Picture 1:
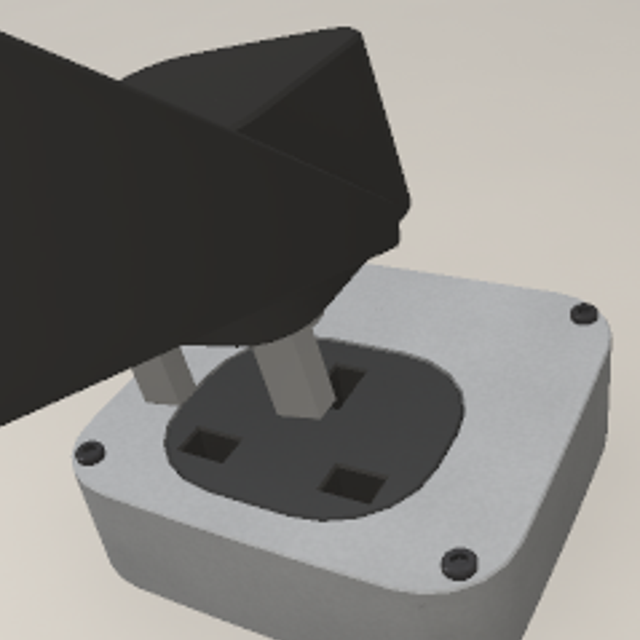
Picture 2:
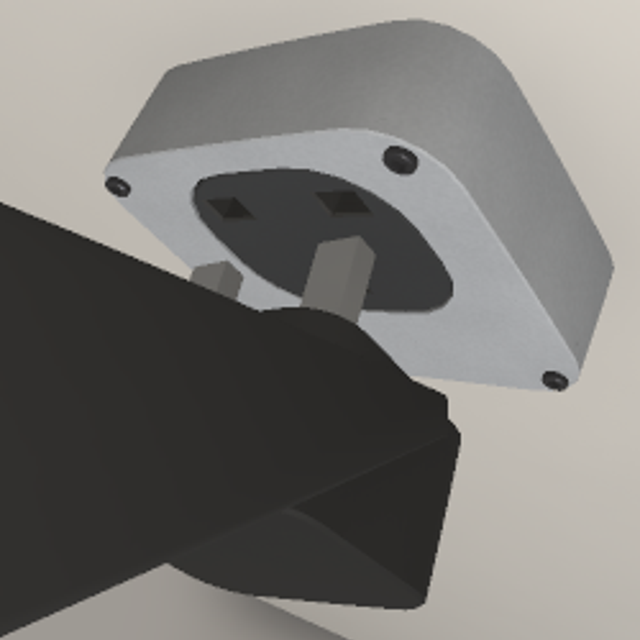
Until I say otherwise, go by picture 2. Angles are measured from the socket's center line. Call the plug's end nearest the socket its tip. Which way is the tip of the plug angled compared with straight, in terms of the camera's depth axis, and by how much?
Away from the camera, 6°

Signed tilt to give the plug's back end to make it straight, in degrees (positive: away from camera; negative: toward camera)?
+6°

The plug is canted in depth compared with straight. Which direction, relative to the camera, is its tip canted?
Away from the camera

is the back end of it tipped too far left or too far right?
right

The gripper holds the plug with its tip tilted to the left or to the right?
The tip is tilted to the left.

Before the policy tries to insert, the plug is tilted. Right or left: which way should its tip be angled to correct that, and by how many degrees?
Right, 8 degrees

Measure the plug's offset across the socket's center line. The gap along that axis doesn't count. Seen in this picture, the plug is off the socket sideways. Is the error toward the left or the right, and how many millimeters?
Toward the right, 3.2 mm

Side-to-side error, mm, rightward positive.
3.2 mm

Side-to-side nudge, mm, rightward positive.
-3.2 mm

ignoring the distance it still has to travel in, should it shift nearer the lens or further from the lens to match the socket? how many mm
further from the lens, 3.4 mm

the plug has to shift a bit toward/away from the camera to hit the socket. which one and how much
away, 3.4 mm

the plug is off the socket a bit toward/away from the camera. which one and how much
toward, 3.4 mm
